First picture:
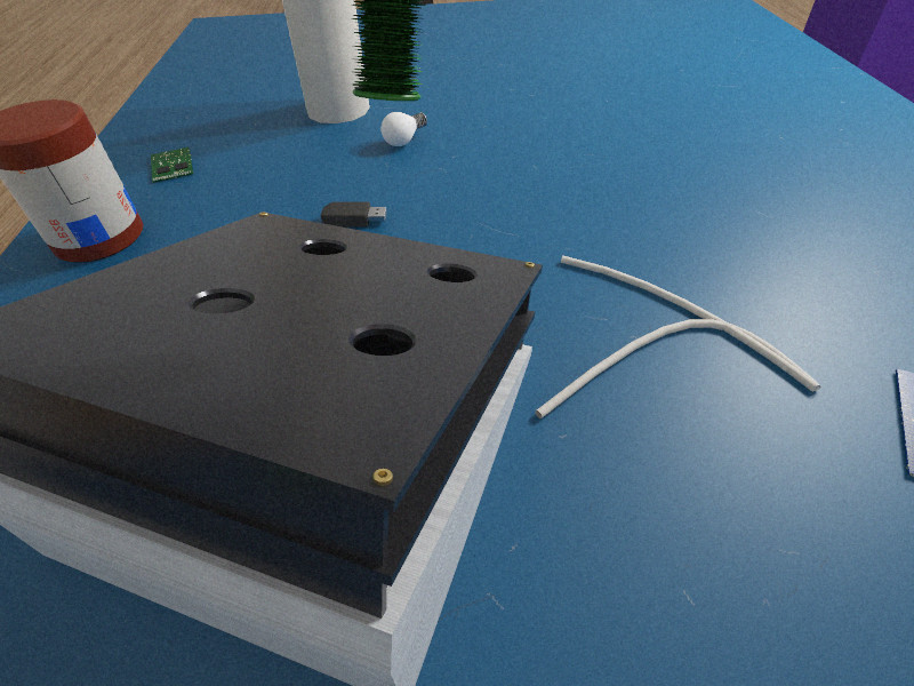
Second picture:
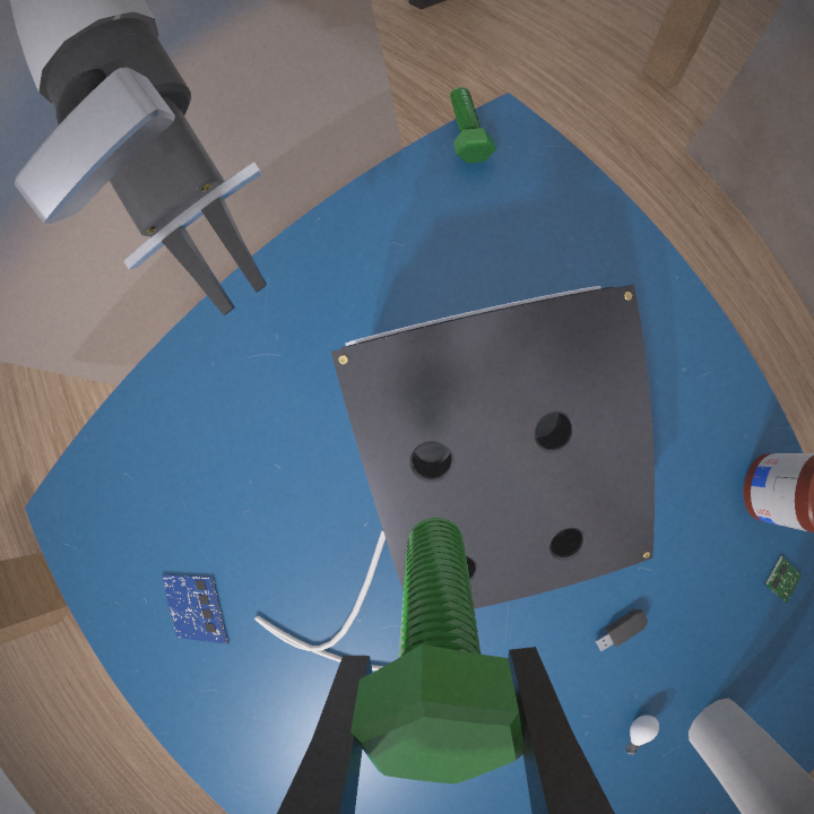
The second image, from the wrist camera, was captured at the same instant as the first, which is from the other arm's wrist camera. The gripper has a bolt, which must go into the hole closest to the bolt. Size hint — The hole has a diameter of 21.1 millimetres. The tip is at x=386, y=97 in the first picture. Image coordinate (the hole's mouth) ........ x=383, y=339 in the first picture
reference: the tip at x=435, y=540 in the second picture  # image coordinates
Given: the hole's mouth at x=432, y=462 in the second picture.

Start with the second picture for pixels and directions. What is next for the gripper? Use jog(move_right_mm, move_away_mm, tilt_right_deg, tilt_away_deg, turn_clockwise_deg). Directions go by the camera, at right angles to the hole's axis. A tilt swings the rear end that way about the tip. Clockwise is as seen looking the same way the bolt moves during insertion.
jog(0.2, 0.0, 0, 0, 0)
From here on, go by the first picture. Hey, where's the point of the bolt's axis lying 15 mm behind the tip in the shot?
x=387, y=37
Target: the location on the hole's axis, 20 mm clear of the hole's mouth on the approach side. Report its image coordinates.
x=383, y=286
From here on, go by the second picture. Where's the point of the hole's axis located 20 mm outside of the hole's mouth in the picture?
x=432, y=476
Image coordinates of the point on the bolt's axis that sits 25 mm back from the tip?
x=437, y=583
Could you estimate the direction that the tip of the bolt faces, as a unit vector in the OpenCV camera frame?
[0.04, -0.23, 0.97]
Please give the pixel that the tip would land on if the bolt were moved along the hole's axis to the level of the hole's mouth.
x=431, y=462
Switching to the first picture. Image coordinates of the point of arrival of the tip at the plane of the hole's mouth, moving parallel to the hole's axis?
x=383, y=339
